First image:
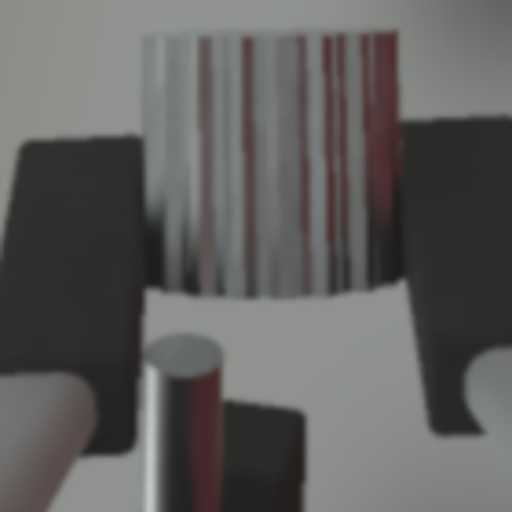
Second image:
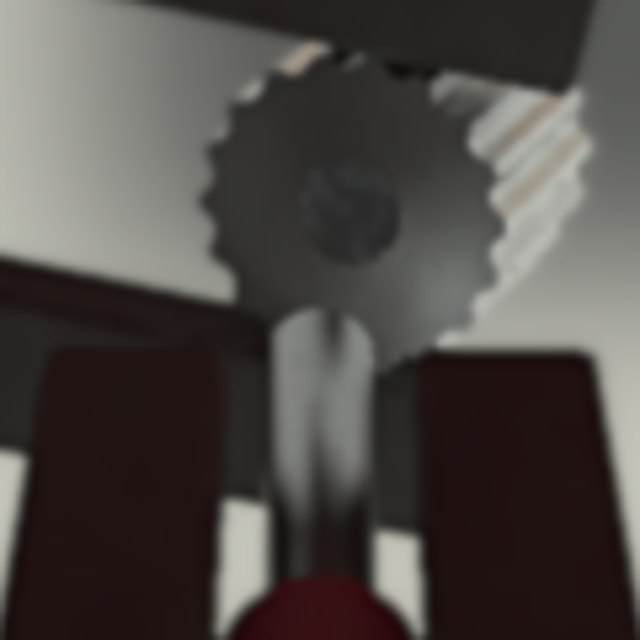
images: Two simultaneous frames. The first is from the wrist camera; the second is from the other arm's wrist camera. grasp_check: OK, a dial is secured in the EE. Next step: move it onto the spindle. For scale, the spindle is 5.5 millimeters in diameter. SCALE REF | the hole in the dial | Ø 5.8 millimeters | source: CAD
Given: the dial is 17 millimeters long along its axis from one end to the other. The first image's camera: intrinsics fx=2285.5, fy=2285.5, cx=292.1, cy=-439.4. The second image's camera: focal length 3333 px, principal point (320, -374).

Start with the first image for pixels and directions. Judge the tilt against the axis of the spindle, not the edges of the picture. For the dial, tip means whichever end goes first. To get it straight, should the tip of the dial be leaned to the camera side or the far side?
Lean it 21° to the far side.

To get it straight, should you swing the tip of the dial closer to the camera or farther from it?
farther

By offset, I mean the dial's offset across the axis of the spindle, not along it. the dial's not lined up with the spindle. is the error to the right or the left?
to the right

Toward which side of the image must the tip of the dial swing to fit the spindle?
Left
